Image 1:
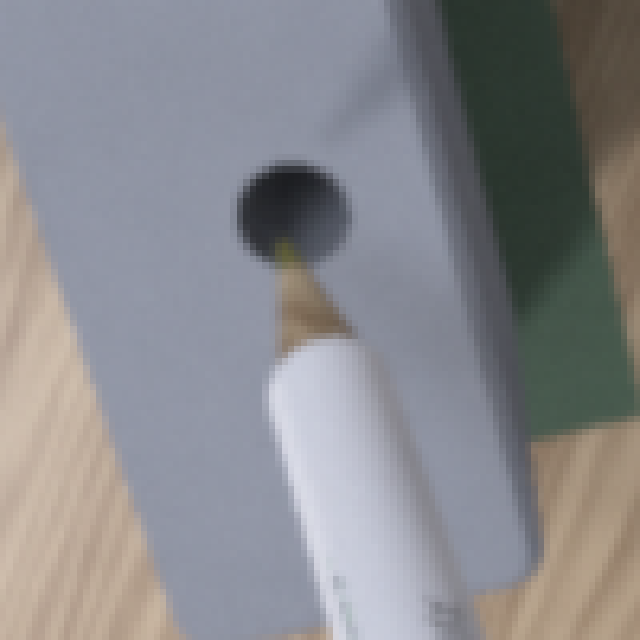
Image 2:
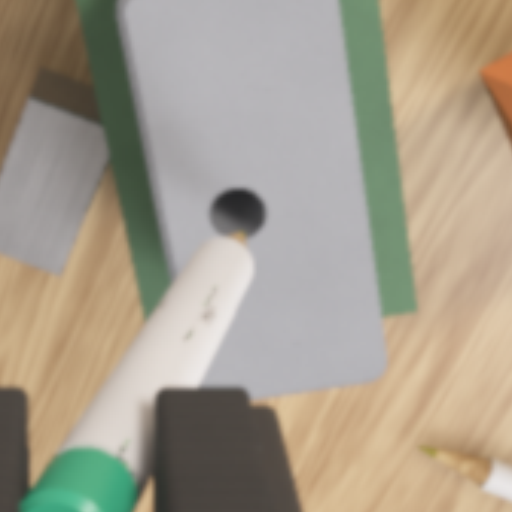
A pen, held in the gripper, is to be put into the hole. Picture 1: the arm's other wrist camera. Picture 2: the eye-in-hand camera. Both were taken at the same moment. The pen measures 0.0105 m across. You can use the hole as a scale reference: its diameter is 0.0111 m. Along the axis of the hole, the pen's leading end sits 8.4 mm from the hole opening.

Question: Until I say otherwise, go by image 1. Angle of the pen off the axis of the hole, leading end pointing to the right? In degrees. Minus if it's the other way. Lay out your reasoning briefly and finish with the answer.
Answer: Leading end at (284, 245)
50 mm back along its center line: (393, 590)
If it were straight, that would be at (260, 524)
The difference has a component of 140.0 px to the right
At about 13.58 px/mm, that's 140.0 / 13.58 = 10.3 mm
Its back end leans asin(10.3 / 50) = 12° that way, so its leading end points to the left
So: -12
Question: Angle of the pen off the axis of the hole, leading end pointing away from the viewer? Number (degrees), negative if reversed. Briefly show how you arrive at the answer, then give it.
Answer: Leading end at (284, 245)
50 mm back along its center line: (393, 590)
If it were straight, that would be at (260, 524)
The difference has a component of 64.4 px away from the viewer
At about 11.61 px/mm, that's 64.4 / 11.61 = 5.5 mm
Its back end leans asin(5.5 / 50) = 6° that way, so its leading end points toward the viewer
So: -6
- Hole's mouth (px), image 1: (293, 216)
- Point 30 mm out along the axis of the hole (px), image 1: (281, 357)
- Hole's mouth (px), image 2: (237, 214)
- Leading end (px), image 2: (241, 234)
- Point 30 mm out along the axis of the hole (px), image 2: (245, 277)
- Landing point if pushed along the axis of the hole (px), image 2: (239, 217)
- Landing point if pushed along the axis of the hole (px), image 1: (288, 209)
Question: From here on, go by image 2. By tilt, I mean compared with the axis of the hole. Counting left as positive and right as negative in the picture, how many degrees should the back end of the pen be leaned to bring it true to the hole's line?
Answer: -10°
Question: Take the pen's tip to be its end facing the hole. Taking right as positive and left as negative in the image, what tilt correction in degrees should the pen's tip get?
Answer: -10°
